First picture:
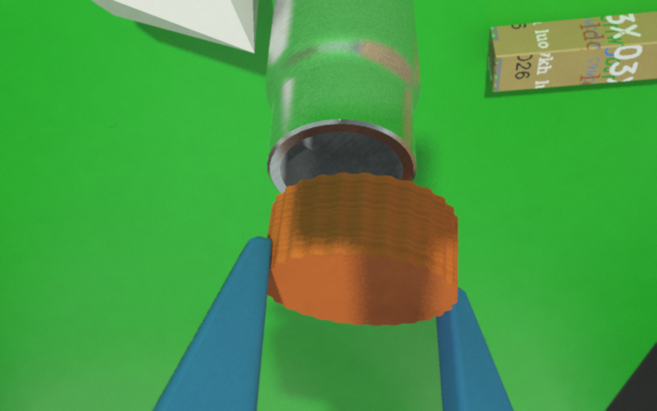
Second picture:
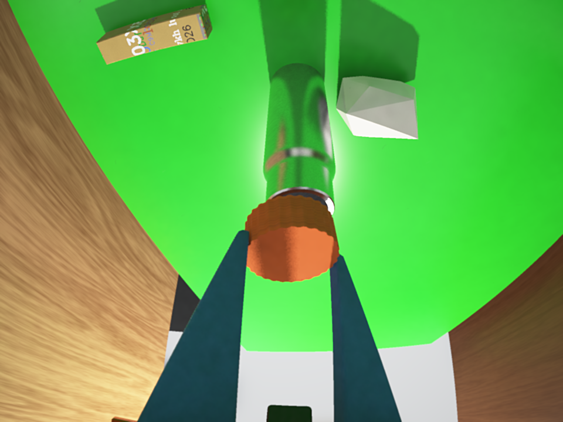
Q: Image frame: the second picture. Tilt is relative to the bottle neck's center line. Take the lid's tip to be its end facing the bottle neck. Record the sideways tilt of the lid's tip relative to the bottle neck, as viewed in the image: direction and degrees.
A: Left, 5°
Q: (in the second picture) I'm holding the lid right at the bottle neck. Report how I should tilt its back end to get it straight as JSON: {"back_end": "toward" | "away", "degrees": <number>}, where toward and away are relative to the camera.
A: {"back_end": "away", "degrees": 8}
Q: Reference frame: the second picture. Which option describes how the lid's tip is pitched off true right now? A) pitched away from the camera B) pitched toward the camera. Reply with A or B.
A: A
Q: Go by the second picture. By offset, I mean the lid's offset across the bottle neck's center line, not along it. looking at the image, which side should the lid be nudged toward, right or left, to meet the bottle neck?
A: right
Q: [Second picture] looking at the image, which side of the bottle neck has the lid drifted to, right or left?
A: left
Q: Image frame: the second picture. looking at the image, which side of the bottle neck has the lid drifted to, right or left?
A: left
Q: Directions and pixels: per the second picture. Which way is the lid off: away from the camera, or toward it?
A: toward
